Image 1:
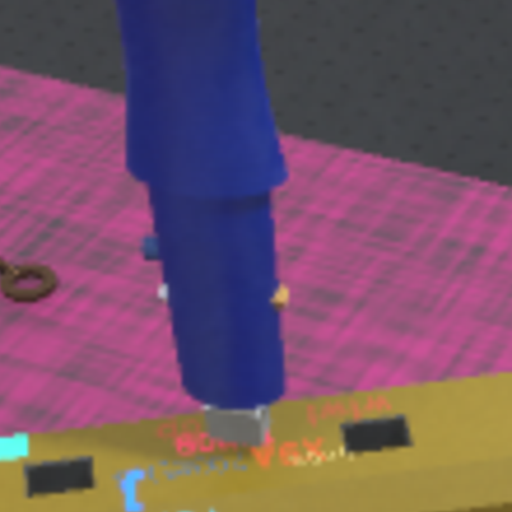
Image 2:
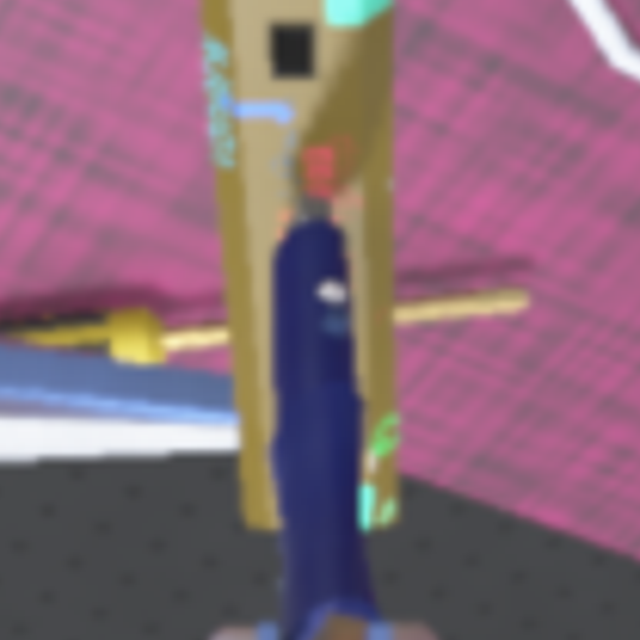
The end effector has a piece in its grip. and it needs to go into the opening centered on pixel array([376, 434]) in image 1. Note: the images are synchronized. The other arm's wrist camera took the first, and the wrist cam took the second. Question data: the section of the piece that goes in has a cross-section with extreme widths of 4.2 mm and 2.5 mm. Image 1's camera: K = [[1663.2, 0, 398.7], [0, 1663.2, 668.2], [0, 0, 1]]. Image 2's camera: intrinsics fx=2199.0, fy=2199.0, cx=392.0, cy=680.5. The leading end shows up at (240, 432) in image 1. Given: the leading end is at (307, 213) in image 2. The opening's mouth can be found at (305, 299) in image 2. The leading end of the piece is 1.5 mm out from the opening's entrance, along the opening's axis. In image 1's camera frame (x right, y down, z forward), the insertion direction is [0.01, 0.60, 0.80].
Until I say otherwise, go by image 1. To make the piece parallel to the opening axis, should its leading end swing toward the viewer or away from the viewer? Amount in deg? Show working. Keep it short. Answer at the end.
Leading end at (240, 432)
30 mm back along its center line: (193, 69)
If it were straight, that would be at (195, 78)
The difference has a component of 9.2 px away from the viewer
At about 9.63 px/mm, that's 9.2 / 9.63 = 1.0 mm
Its tail end leans asin(1.0 / 30) = 2° that way, so its leading end points toward the viewer
=> 2° away
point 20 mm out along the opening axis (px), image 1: (368, 219)
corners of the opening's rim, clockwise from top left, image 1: (342, 424), (403, 416), (410, 444), (348, 452)
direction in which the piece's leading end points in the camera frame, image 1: [0.02, 0.62, 0.78]
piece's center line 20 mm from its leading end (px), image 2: (316, 403)
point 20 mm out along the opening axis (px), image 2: (304, 485)
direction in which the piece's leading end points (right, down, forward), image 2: [-0.05, -0.80, 0.60]
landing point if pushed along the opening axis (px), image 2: (307, 200)
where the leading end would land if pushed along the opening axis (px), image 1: (241, 446)
